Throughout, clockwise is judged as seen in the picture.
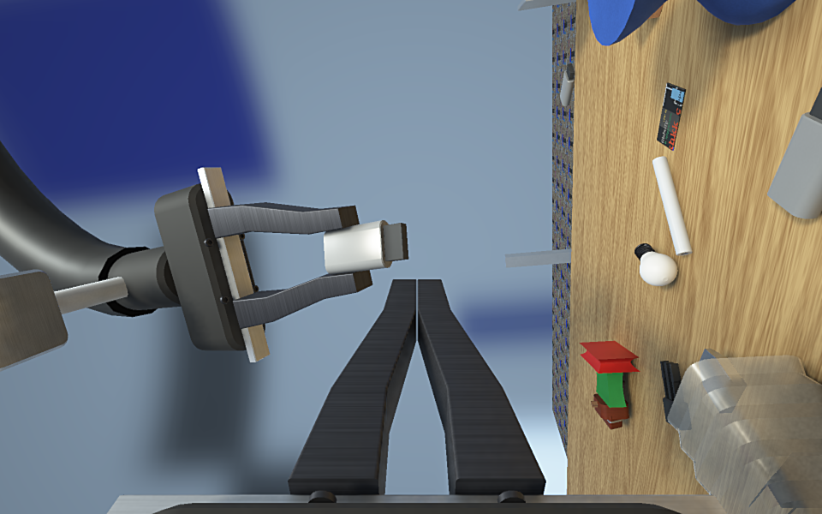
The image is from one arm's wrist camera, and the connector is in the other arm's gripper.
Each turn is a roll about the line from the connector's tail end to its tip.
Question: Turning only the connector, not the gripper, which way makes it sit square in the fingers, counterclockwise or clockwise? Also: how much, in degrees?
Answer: counterclockwise, 15°
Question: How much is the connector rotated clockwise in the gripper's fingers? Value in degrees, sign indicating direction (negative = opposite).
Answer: 15
